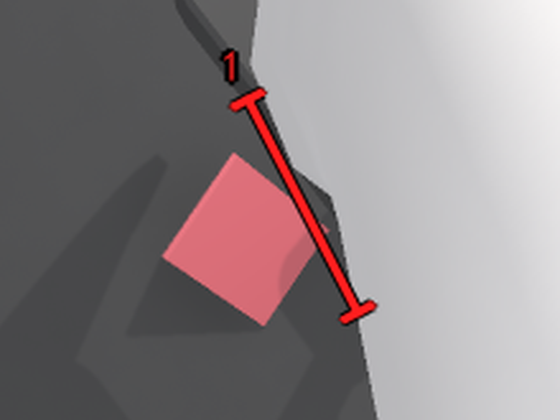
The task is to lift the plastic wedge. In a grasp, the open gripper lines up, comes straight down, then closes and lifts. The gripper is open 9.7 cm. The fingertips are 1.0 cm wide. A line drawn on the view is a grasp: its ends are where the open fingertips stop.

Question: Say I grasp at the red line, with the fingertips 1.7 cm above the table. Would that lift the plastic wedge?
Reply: No
